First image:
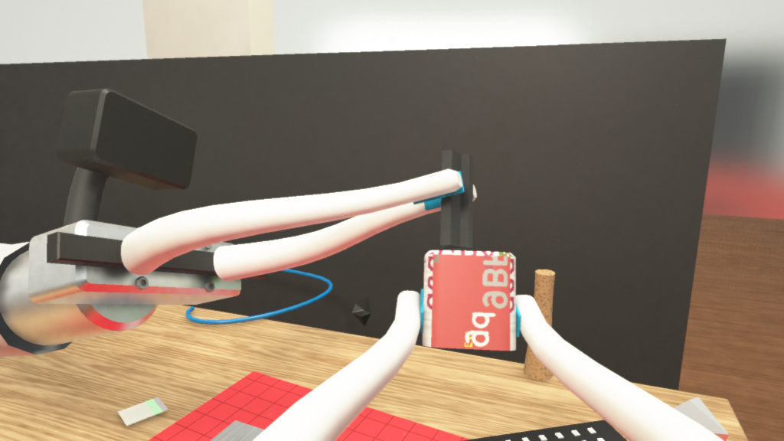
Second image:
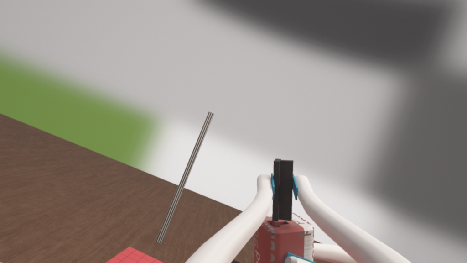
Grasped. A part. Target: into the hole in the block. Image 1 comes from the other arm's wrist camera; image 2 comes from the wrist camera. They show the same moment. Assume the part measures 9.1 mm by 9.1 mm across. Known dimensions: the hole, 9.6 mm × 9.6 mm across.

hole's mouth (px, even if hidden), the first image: (456, 255)
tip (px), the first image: (452, 246)
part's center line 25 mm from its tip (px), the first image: (453, 167)
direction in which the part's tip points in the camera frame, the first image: [-0.04, 0.99, -0.16]
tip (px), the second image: (282, 218)
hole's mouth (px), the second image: (278, 223)
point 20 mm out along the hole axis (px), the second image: (279, 183)
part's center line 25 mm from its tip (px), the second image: (283, 169)
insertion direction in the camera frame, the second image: [-0.02, 1.00, 0.04]
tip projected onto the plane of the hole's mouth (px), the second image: (282, 223)
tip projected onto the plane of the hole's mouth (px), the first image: (452, 254)
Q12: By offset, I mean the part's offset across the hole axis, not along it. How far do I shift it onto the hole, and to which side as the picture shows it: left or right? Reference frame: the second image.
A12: 1.7 mm to the left
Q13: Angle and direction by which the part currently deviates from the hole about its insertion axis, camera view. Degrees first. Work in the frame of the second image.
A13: 31° clockwise
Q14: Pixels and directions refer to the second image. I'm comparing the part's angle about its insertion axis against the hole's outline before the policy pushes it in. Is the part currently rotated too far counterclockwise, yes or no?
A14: No.
